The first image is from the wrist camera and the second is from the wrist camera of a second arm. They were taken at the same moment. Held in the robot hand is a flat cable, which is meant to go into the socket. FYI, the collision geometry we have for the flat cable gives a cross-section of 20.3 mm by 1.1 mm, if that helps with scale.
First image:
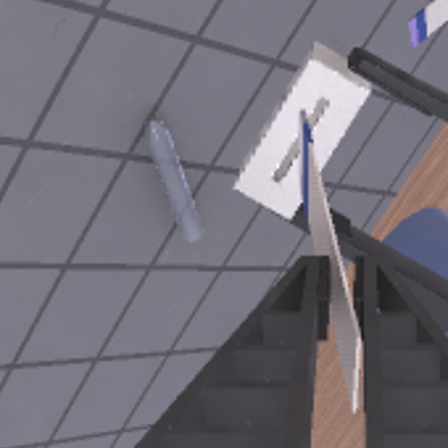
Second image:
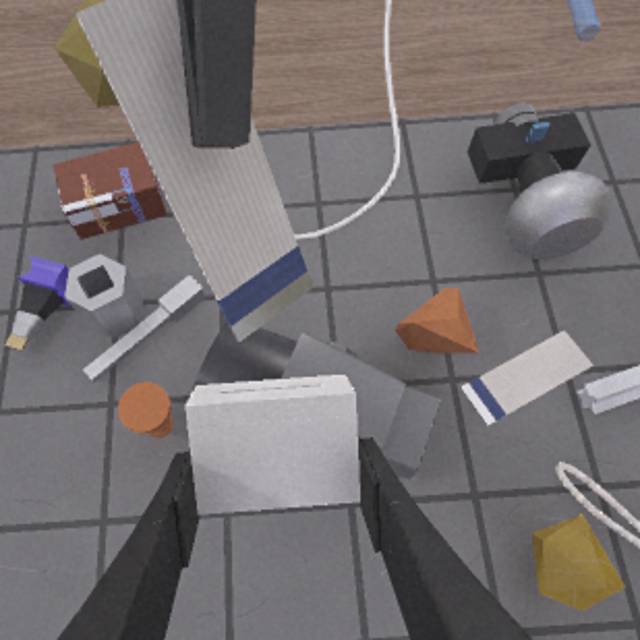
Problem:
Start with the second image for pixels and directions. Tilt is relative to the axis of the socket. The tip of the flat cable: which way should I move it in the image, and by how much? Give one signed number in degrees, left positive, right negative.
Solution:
16°
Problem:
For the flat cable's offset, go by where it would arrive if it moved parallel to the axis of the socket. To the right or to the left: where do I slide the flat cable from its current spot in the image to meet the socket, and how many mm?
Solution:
To the left, 2 mm
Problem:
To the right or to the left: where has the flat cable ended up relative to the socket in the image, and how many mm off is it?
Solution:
To the right, 2 mm
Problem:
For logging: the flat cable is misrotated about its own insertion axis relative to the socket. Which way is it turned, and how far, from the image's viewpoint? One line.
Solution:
counterclockwise 32 degrees
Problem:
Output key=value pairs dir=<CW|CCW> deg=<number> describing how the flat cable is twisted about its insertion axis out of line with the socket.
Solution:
dir=CCW deg=32
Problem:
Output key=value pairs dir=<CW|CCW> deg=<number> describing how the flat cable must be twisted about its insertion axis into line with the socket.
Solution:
dir=CW deg=32
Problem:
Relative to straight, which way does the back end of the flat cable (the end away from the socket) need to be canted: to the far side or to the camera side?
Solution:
Far side
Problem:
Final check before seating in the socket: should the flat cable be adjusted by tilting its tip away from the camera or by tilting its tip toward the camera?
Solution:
It should be adjusted by tilting its tip 24° toward the camera.
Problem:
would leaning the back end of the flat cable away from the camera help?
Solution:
yes
